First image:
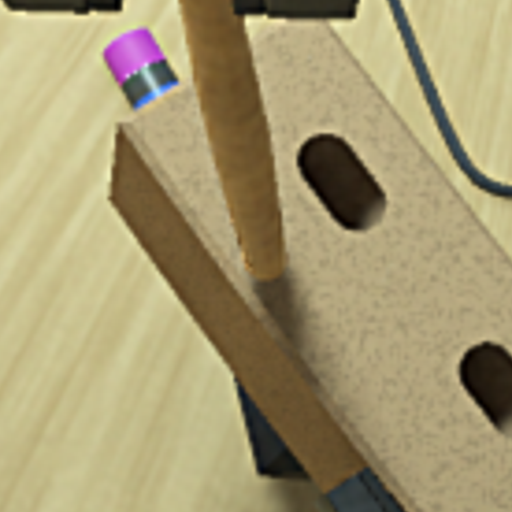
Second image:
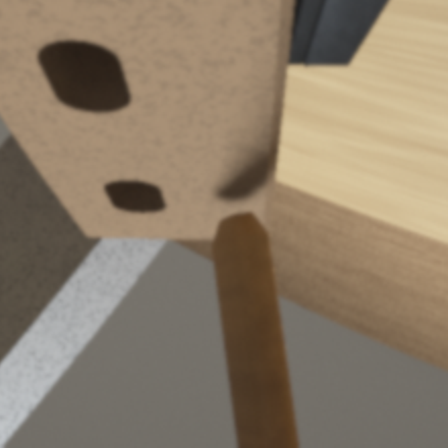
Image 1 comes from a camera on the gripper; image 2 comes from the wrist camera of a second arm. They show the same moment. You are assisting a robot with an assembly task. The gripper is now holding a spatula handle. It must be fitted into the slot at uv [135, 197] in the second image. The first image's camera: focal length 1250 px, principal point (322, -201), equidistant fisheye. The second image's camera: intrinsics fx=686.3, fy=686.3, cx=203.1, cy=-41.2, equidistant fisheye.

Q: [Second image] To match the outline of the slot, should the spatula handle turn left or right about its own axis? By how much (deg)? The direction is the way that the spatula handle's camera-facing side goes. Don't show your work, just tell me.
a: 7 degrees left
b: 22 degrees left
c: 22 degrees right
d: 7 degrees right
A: b
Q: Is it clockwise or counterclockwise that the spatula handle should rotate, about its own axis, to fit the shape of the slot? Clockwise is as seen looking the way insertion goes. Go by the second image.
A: Counterclockwise
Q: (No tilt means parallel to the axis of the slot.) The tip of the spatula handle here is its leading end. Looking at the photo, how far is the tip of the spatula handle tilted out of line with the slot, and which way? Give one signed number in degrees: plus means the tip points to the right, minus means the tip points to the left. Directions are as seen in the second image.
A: -7°
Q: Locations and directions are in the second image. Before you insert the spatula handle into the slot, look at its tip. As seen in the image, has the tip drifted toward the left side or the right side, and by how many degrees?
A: The left side, 7 degrees
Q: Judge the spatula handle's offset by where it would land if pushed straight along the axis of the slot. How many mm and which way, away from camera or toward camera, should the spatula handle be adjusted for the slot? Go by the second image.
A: 2 mm away from the camera.
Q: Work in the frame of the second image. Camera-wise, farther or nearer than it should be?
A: Nearer
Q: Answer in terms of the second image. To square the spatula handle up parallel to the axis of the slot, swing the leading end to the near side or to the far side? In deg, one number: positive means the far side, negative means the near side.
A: +8
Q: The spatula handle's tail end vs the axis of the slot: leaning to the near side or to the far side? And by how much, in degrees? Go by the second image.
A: Far side, 8 degrees
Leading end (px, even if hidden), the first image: (260, 239)
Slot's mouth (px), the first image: (341, 182)
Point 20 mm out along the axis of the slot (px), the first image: (369, 152)
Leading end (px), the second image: (236, 217)
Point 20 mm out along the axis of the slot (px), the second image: (130, 313)
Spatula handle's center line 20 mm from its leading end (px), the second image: (252, 335)
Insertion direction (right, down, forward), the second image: [0.01, -0.78, 0.63]
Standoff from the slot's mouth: 4 mm
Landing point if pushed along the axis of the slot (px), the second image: (235, 196)
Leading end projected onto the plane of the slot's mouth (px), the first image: (256, 243)
